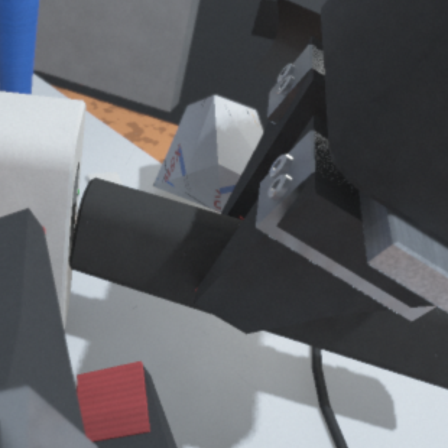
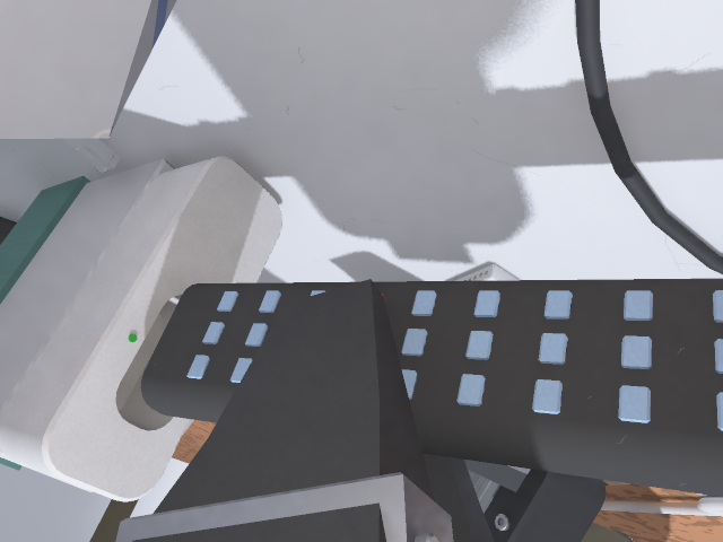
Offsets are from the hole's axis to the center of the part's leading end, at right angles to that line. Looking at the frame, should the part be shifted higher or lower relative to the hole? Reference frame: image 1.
Higher

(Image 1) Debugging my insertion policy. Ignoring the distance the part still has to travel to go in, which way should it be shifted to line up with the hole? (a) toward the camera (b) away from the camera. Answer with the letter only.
a

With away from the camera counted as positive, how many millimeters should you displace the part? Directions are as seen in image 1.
-2.3 mm

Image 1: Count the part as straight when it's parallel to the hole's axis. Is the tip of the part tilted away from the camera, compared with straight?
Yes

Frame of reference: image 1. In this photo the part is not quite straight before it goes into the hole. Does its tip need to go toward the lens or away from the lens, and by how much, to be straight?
Toward the lens, 5°

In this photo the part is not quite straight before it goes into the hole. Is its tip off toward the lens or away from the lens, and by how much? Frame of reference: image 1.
Away from the lens, 5°

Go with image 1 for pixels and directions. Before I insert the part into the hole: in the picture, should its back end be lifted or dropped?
Lifted
